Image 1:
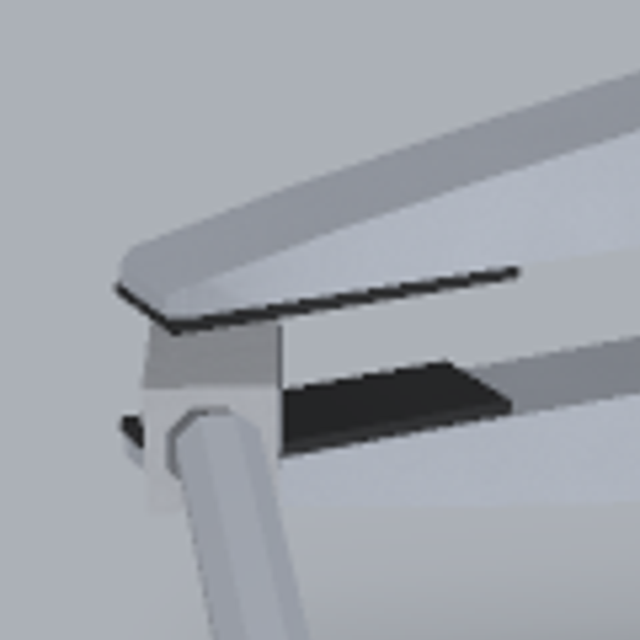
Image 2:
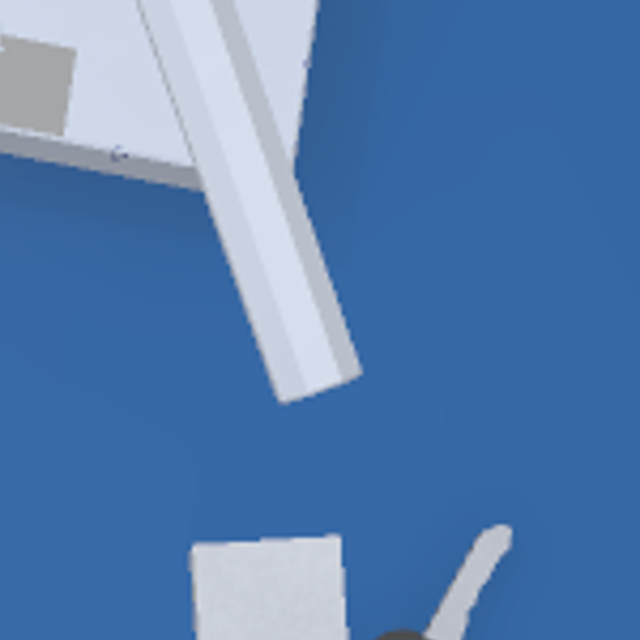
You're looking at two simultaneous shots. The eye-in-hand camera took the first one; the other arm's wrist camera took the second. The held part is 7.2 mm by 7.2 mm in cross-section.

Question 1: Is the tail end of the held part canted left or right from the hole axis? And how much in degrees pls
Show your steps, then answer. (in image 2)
Tip at [320, 390]
30 mm back along its center line: [197, 37]
If it were straight, that would be at [295, 31]
The difference has a component of 98.0 px left
At about 12.09 px/mm, that's 98.0 / 12.09 = 8.1 mm
Its tail end leans asin(8.1 / 30) = 16° that way, so its tip points right
Final answer: Left, 16 degrees
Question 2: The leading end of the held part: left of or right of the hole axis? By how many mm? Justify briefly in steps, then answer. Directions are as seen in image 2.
Tip at [320, 390], hole at [262, 546]
Gap along the axis ≈ 12.7 mm
Pushed straight in, it lands at [331, 540]
Its miss has a component of 68.9 px right
Scale that way ≈ 11.78 px/mm
Offset = 68.9 / 11.78 = 5.8 mm
Final answer: Right, 5.8 mm
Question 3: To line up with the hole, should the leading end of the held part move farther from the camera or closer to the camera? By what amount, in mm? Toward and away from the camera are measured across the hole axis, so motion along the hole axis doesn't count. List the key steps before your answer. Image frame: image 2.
Image 2: tip at [320, 390], hole at [262, 546]
Image 1: tip at [217, 445], hole at [211, 450]
Let g be the gap along the axis, d the offset away from image 2's camera, and s the offset to the right in image 2
s ≈ 5.9 mm
In image 2 it looks 12.8 mm out along the axis: 1.0 g - 0.07 d = 12.8
In image 1 it looks 0.5 mm across the axis (right is positive): -1.0 d - 0.04 s = 0.5
Solving: g = 12.7 mm, d = -0.7 mm
Final answer: Farther, 0.7 mm
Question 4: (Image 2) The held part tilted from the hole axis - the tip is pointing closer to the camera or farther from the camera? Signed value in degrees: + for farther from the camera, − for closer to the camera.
11
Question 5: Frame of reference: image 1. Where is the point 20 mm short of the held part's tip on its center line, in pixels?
[252, 601]
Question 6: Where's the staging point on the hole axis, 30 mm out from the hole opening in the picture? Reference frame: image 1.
[198, 595]
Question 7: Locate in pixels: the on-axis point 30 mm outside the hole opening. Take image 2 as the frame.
[237, 191]
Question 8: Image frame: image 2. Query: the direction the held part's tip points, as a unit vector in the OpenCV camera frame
[0.34, 0.92, 0.21]
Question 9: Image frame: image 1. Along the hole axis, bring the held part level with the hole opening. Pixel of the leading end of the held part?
[222, 390]
